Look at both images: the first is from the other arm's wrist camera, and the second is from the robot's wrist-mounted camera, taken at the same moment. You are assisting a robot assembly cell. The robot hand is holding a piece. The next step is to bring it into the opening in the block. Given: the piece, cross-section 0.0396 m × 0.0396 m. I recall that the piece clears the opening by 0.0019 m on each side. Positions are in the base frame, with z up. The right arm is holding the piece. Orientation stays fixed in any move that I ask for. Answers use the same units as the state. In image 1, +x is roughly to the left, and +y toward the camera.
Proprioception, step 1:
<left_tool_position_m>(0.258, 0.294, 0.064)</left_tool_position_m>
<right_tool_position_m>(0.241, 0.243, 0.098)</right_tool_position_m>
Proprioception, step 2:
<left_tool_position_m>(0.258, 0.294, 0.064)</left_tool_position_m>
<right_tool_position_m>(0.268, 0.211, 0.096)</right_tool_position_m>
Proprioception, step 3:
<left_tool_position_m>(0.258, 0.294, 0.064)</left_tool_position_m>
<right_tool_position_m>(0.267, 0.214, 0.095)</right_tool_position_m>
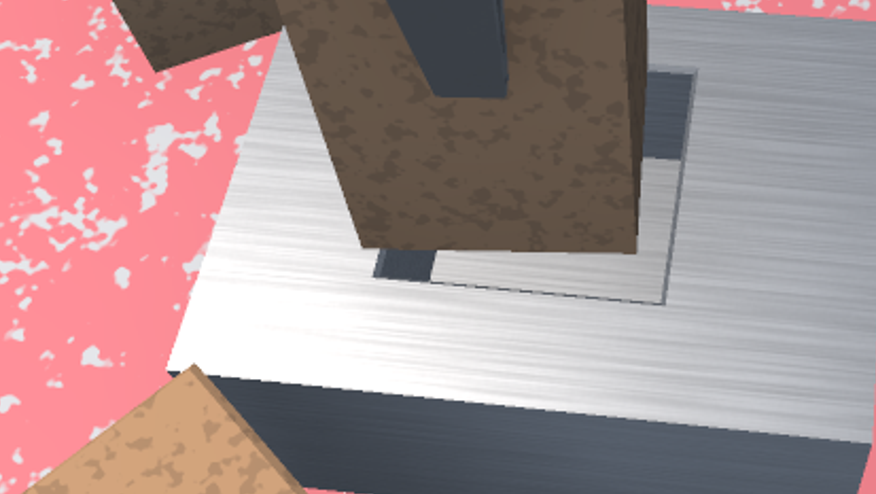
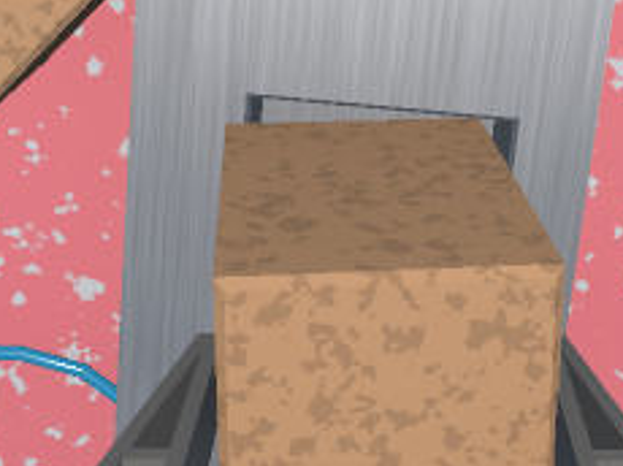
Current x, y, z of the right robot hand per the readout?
(0.267, 0.214, 0.095)
